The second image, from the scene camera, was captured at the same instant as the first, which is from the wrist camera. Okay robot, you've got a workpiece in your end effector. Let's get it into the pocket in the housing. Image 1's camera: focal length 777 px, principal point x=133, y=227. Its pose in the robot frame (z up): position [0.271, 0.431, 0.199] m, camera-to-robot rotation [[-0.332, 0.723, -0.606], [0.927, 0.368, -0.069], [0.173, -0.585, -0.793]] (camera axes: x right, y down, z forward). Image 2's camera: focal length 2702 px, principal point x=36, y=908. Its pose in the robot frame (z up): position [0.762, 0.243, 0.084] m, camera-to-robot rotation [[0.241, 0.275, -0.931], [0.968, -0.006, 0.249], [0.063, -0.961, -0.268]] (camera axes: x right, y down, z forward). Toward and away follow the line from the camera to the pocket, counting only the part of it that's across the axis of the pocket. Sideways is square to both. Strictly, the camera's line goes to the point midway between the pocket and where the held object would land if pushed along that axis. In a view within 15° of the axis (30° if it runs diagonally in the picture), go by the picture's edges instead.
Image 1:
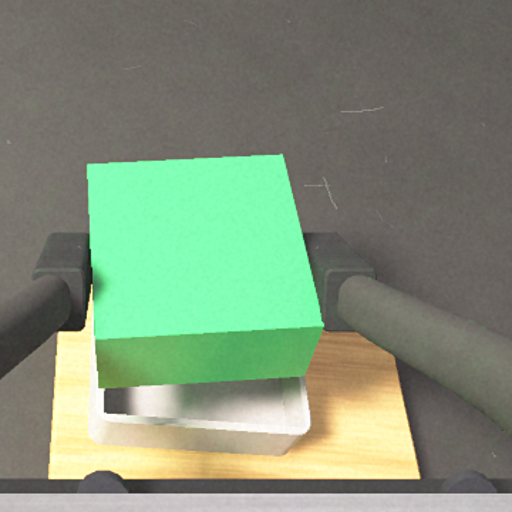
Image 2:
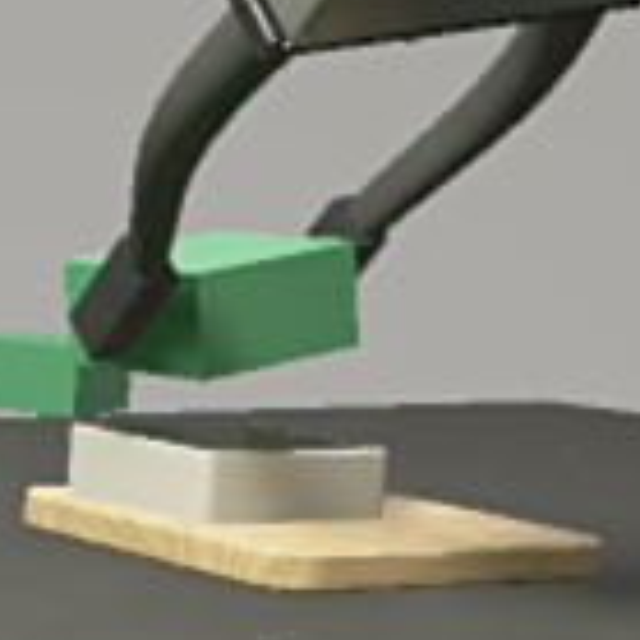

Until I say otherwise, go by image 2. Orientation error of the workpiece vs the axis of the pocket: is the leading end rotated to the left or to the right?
Right
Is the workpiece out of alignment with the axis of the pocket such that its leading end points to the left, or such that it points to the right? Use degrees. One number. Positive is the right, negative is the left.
8
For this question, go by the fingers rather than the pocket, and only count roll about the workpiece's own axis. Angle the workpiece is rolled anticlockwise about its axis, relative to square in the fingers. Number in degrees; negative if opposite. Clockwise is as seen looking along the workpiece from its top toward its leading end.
4
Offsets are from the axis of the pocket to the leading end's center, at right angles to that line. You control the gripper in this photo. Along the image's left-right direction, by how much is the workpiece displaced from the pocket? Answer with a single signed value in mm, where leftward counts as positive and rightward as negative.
+5 mm
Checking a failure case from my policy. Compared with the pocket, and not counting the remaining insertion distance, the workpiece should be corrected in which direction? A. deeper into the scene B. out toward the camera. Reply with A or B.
A
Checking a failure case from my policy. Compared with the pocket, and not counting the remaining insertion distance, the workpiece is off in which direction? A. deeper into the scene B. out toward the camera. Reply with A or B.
B
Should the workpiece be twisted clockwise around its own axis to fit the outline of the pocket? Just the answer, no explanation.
Yes
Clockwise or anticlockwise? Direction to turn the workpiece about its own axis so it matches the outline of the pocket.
Clockwise
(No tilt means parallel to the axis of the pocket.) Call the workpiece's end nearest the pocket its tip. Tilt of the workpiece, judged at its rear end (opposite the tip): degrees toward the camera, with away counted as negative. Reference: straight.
6°
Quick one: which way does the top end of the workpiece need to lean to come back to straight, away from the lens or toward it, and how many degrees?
Away from the lens, 6°
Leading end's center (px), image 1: x=190, y=294
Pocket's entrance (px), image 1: x=201, y=328
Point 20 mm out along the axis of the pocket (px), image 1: x=221, y=289
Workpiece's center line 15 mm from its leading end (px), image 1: x=194, y=259
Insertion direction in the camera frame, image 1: [-0.17, 0.58, 0.79]
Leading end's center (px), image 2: x=213, y=355
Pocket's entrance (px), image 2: x=228, y=437
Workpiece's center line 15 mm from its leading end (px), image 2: x=210, y=288
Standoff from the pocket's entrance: 19 mm
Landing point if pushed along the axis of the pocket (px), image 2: x=207, y=438
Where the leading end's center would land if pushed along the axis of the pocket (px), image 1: x=174, y=331
